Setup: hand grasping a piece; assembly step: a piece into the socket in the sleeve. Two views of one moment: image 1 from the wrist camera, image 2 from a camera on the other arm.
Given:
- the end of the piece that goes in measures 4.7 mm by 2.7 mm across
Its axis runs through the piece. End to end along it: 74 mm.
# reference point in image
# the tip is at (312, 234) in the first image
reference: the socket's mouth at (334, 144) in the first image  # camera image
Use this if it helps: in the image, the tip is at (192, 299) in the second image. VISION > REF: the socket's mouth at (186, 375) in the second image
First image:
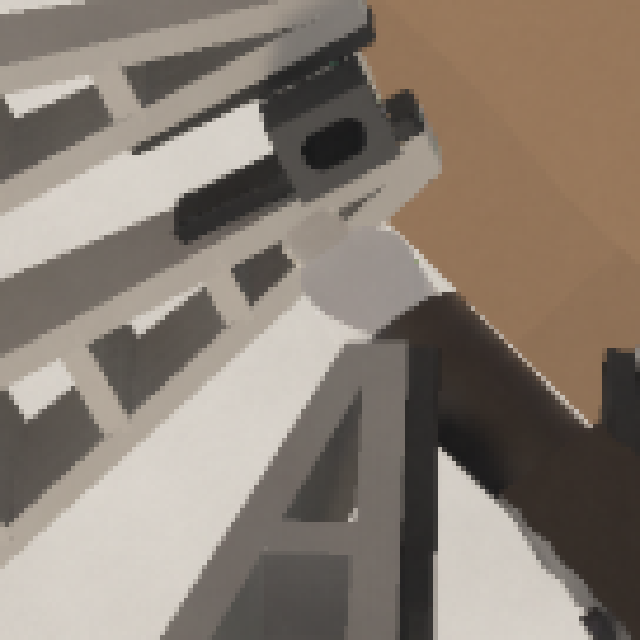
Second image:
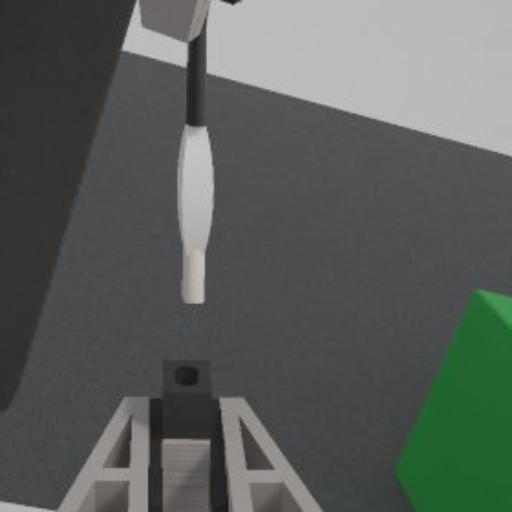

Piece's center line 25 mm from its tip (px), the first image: (415, 337)
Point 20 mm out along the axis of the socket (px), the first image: (364, 236)
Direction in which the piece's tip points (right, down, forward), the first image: [-0.32, -0.11, 0.94]
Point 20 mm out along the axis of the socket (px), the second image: (189, 245)
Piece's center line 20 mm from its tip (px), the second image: (195, 151)
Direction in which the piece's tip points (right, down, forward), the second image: [-0.01, 0.99, 0.12]
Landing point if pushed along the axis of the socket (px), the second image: (190, 389)
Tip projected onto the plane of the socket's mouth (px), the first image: (295, 170)

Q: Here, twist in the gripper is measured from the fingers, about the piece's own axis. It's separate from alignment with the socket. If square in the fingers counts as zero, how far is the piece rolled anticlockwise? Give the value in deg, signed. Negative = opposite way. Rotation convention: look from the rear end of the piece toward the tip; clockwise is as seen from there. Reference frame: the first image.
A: 32

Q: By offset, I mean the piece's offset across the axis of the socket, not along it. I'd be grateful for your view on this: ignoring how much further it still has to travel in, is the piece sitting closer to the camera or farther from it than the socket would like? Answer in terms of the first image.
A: farther

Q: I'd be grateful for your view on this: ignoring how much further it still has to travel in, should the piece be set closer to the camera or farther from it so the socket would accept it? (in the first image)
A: closer

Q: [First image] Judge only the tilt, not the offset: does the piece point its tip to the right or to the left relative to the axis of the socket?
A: Left

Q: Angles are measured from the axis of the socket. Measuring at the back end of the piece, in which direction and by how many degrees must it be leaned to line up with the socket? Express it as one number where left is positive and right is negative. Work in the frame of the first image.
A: +11°

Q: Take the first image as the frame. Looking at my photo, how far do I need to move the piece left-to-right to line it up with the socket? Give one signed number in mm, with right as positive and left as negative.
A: +3.6 mm

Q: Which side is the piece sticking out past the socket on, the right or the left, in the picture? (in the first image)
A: left

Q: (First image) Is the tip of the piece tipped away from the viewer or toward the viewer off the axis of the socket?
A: Away

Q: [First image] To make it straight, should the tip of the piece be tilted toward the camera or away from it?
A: The tip should be tilted 2° toward the camera.

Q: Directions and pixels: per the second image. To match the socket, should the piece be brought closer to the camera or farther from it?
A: Farther

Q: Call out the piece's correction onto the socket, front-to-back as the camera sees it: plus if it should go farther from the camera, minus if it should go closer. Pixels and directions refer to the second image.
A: +3.7 mm
